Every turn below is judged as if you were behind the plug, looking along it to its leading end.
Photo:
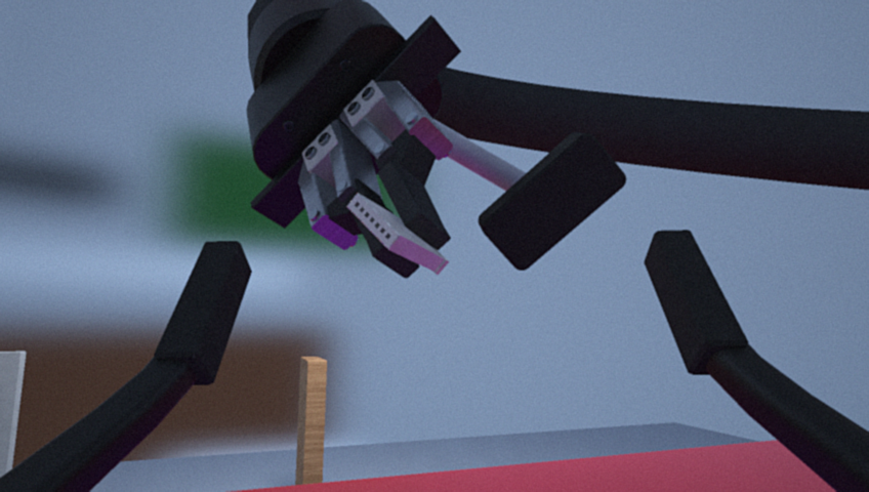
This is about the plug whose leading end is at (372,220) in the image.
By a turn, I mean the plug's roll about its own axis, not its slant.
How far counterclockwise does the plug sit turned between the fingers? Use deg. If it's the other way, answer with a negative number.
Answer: -9.2
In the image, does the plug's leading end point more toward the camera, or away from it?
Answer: Toward
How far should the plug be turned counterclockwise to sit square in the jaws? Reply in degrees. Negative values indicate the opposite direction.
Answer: 9.2
